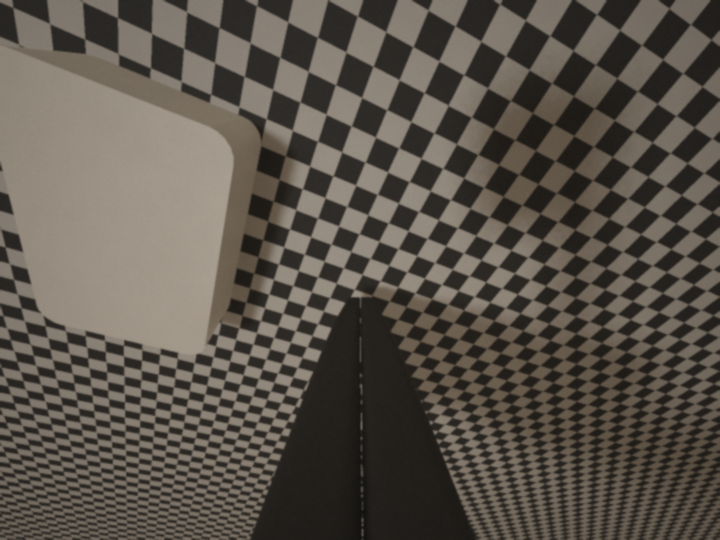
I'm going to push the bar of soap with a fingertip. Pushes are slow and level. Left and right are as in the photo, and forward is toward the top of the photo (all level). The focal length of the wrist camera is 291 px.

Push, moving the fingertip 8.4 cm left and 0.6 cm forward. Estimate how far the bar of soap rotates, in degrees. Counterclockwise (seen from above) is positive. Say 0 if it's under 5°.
-36

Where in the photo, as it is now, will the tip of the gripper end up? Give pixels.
[145, 292]

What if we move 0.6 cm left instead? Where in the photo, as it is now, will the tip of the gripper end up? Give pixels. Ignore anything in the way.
[346, 303]
